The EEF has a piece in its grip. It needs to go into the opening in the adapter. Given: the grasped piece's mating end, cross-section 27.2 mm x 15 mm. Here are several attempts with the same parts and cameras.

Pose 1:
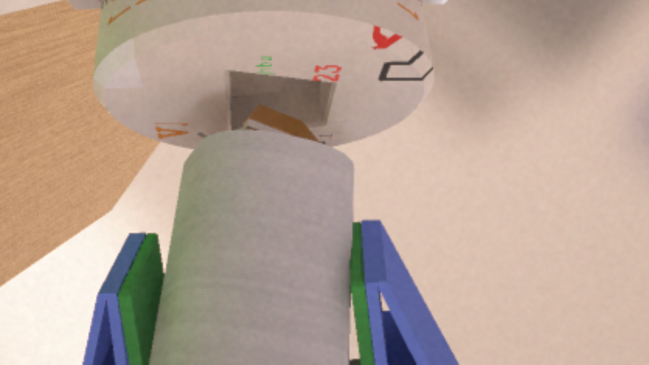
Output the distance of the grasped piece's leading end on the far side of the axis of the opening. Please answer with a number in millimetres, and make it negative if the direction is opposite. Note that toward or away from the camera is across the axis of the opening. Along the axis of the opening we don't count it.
+3.0
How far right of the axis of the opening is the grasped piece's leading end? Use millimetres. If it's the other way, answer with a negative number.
-1.9
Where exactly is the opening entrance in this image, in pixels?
(278, 106)

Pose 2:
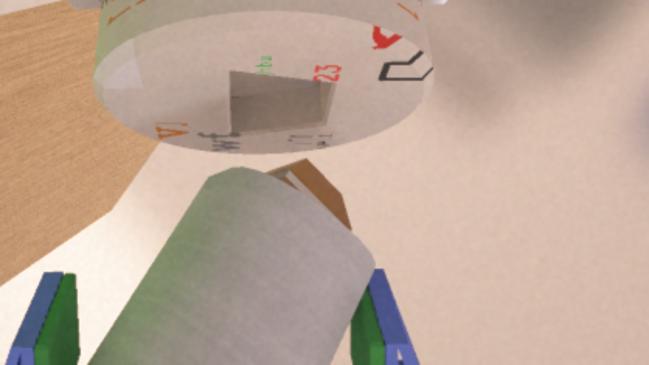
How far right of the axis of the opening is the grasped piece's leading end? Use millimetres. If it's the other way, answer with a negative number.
+4.4
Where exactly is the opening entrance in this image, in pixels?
(278, 106)

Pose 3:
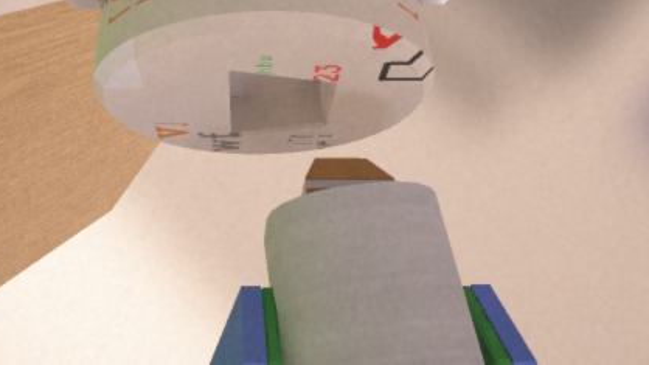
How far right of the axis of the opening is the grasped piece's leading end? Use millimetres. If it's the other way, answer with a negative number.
+9.5
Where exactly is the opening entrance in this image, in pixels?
(278, 106)

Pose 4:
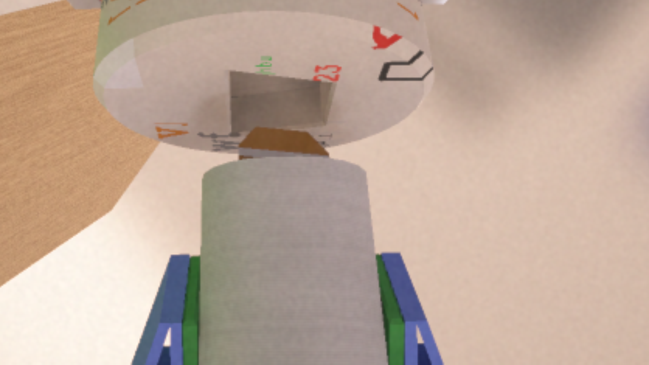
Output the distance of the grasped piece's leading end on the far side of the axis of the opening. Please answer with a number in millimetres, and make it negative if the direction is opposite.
0.0
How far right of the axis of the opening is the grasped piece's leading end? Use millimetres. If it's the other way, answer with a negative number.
0.0
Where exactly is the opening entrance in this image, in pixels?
(278, 106)

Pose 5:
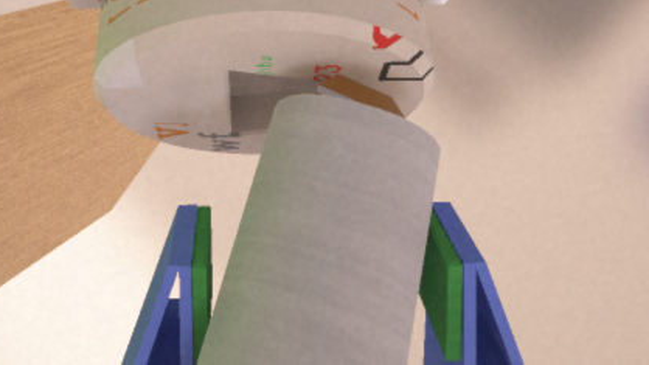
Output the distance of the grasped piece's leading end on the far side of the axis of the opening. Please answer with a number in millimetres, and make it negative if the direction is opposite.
-4.4
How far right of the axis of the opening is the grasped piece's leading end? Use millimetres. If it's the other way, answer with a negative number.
+14.8
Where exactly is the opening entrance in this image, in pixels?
(278, 106)

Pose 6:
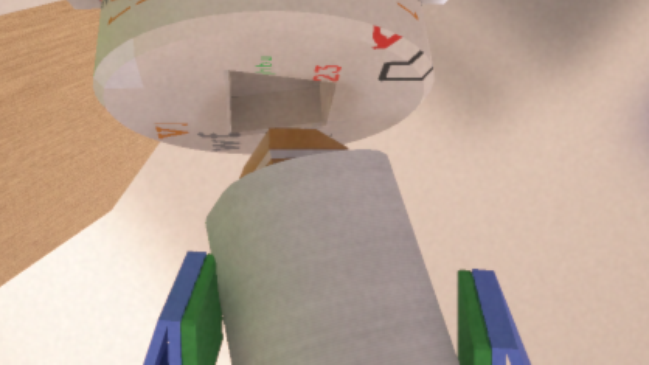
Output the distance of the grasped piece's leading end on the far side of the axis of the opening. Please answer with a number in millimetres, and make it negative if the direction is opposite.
-6.4
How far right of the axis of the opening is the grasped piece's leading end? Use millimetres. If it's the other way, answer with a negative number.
+0.2
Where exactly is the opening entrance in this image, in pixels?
(278, 106)

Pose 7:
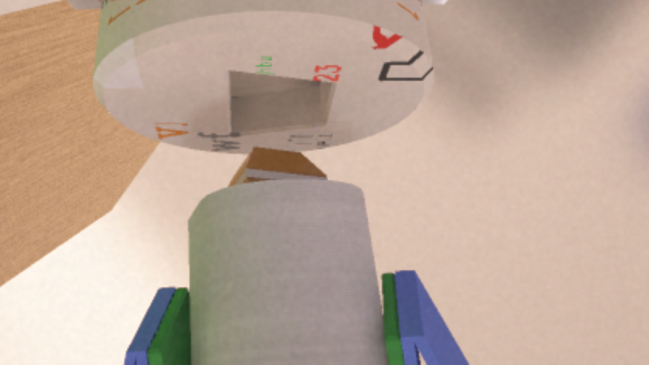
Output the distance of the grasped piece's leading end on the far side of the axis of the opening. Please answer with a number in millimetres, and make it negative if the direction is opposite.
+1.3
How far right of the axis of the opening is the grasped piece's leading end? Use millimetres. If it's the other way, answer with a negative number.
-2.4
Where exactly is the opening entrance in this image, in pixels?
(278, 106)
